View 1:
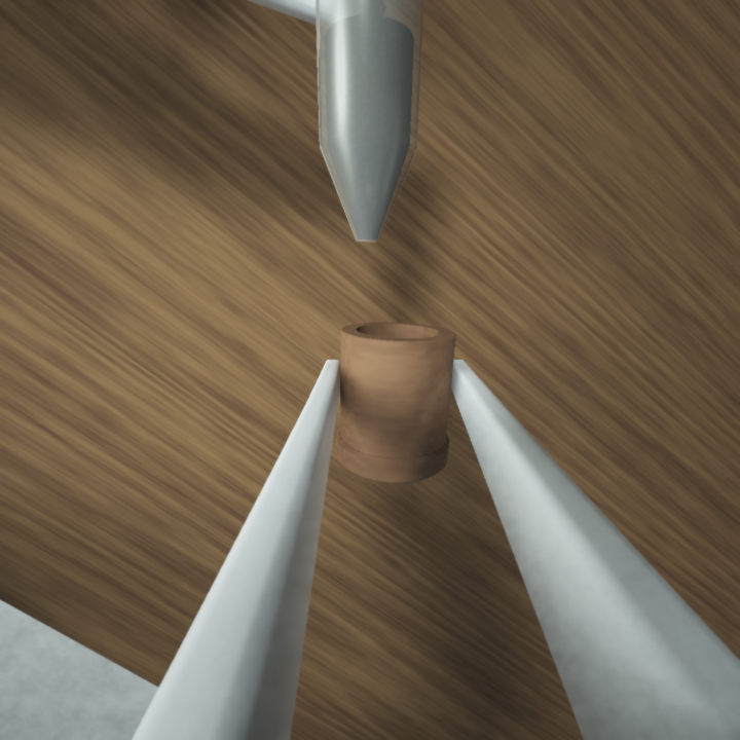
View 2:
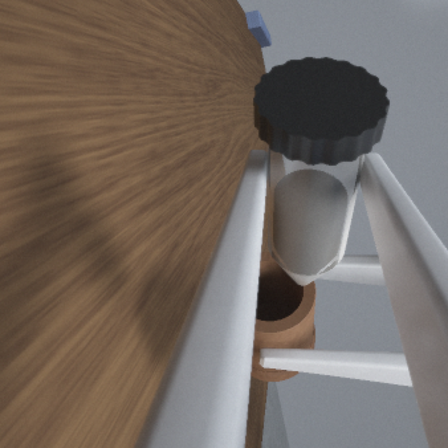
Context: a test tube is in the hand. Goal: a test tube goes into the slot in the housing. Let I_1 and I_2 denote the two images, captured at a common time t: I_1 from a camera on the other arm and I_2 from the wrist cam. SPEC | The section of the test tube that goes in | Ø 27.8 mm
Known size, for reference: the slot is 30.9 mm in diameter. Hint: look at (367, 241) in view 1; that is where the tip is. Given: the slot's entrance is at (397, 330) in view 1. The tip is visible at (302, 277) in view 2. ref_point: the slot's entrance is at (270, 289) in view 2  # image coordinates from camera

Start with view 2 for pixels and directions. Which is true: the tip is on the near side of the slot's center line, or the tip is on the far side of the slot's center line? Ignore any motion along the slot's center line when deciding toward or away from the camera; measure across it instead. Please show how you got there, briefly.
View 2: tip at (302, 277), slot at (270, 289)
View 1: tip at (367, 241), slot at (397, 330)
Let g be the gap along the axis, d the offset away from view 2's camera, and s the offset to the right in view 2
s ≈ 13.8 mm
In view 2 it looks 3.9 mm out along the axis: 0.5 g + 0.86 d - 0.05 s = 3.9
In view 1 it looks 26.7 mm out along the axis: 0.99 g + 0.01 d - 0.16 s = 26.7
Solving: g = 29.3 mm, d = -11.7 mm
Answer: near side
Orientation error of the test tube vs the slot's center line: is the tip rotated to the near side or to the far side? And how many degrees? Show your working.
Tip at (302, 277)
50 mm back along its center line: (310, 195)
If it were straight, that would be at (305, 193)
The difference has a component of 2.3 px to the near side
At about 2.36 px/mm, that's 2.3 / 2.36 = 1.0 mm
Its tail end leans asin(1.0 / 50) = 1° that way, so its tip points to the far side
Answer: 1° to the far side
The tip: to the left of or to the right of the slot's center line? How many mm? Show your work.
Tip at (302, 277), slot at (270, 289)
Gap along the axis ≈ 29.4 mm
Pushed straight in, it lands at (301, 313)
Its miss has a component of 30.9 px right
Scale that way ≈ 2.23 px/mm
Offset = 30.9 / 2.23 = 13.9 mm
Answer: 13.9 mm right
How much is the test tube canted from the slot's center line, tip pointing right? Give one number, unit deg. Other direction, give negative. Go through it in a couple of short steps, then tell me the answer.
Tip at (302, 277)
50 mm back along its center line: (310, 195)
If it were straight, that would be at (305, 193)
The difference has a component of 4.8 px right
At about 3.15 px/mm, that's 4.8 / 3.15 = 1.5 mm
Its tail end leans asin(1.5 / 50) = 2° that way, so its tip points left
Answer: -2
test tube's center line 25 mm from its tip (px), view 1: (368, 149)
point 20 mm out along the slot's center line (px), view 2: (268, 265)
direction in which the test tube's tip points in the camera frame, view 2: [0.01, 0.70, 0.72]
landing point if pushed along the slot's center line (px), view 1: (364, 336)
